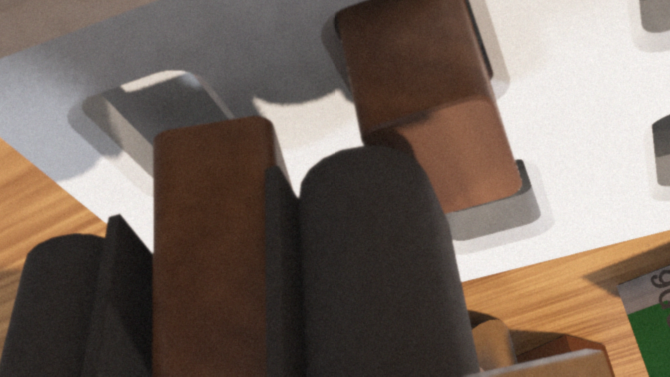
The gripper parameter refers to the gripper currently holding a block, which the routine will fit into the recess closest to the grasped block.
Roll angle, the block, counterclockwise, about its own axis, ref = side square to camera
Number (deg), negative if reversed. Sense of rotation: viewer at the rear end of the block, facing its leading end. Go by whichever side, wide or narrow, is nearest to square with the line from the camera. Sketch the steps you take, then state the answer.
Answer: Across its leading end, its midline runs from (173, 180) to (285, 162)
Square to the camera, that would run from (171, 175) to (286, 168)
So it's rolled about 10° counterclockwise
Answer: 10
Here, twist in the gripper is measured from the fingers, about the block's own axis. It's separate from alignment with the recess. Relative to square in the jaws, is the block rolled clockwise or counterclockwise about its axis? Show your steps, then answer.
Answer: Across its leading end, its midline runs from (173, 180) to (285, 162)
Square in the fingers, that would run from (177, 186) to (282, 156)
So it's rolled about 12° clockwise
Answer: clockwise
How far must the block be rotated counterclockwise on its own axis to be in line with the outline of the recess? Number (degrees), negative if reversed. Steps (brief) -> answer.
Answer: Across its leading end, its midline runs from (173, 180) to (285, 162)
Matched to the recess, that would run from (177, 186) to (282, 156)
So it's rolled about 12° clockwise
Answer: 12
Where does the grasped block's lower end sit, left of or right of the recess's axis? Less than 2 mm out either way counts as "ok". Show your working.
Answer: Leading end at (229, 171), recess at (171, 141)
Gap along the axis ≈ 7.6 mm
Pushed straight in, it lands at (224, 120)
Its miss has a component of 54.1 px right
Scale that way ≈ 7.78 px/mm
Offset = 54.1 / 7.78 = 7.0 mm
Answer: right
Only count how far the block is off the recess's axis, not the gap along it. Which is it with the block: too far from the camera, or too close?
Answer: Too close to the camera, 4.0 mm.
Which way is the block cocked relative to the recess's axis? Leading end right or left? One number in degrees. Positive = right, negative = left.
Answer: 1
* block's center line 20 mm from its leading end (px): (238, 327)
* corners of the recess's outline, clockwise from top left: (71, 112), (183, 74), (260, 167), (162, 197)
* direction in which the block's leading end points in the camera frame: [-0.07, -0.81, 0.59]
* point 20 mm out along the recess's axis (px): (177, 282)
